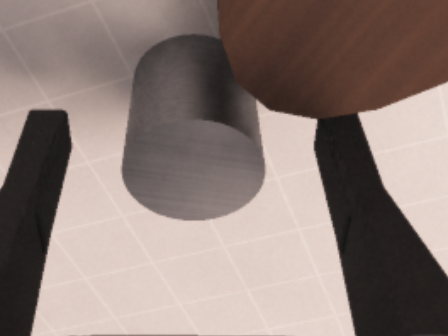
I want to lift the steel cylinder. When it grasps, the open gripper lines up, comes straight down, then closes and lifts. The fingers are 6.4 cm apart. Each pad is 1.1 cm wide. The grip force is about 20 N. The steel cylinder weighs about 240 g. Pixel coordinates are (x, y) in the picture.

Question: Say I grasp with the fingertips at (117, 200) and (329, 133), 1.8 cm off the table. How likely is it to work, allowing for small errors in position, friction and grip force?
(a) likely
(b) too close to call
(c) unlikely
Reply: b
